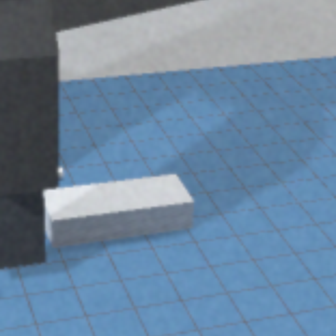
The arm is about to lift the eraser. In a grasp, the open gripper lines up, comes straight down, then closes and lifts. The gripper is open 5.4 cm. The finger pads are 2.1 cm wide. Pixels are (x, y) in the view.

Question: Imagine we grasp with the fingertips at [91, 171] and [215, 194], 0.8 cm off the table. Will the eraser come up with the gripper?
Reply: No
